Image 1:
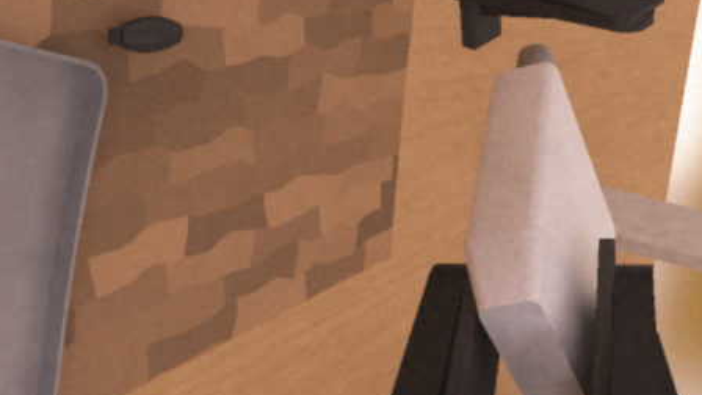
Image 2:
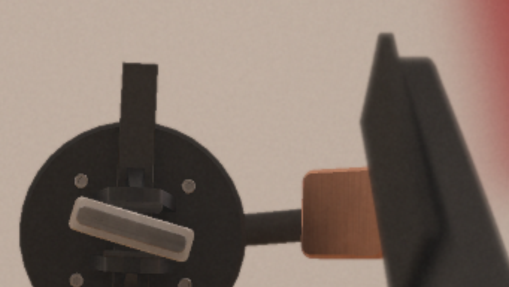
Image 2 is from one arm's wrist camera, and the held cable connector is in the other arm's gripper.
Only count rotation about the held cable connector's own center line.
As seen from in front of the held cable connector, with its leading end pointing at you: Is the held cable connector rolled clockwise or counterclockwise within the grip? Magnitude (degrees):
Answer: clockwise, 14°

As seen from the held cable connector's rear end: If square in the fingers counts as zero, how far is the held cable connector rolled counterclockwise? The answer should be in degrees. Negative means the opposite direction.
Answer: 14

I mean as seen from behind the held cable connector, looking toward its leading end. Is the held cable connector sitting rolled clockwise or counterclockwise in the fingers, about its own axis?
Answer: counterclockwise

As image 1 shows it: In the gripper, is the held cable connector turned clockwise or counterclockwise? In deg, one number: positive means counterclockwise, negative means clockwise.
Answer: 14
